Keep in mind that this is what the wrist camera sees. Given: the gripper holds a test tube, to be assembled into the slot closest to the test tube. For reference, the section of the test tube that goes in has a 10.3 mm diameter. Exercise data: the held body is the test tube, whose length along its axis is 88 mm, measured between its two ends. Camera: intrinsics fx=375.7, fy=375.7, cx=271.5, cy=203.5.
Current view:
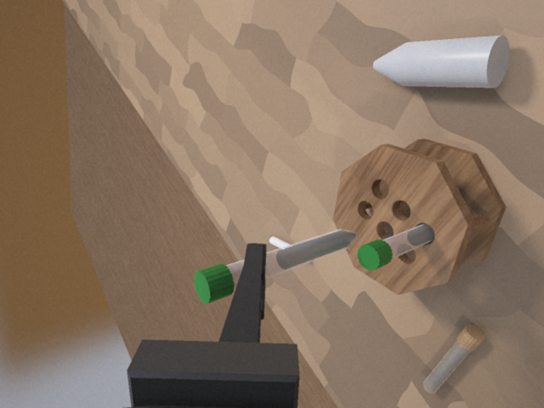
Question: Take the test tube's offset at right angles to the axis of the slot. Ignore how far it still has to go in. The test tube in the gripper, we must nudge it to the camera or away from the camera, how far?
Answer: To the camera, 3 mm.

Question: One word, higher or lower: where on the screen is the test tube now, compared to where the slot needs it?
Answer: lower

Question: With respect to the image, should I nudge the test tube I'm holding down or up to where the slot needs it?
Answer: up
